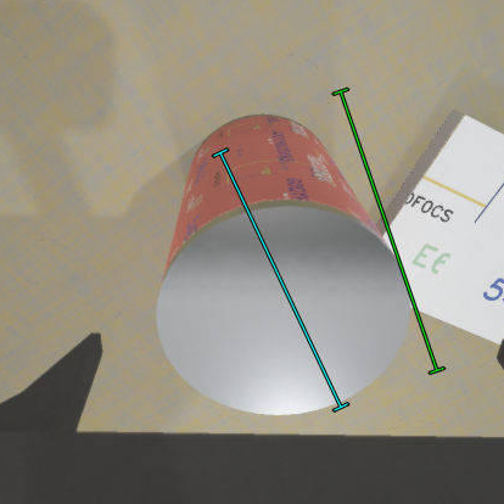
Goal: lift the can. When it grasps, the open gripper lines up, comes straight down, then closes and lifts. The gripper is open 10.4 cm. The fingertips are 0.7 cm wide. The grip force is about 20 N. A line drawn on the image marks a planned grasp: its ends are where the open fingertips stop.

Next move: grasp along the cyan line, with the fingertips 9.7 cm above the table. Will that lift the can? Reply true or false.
true
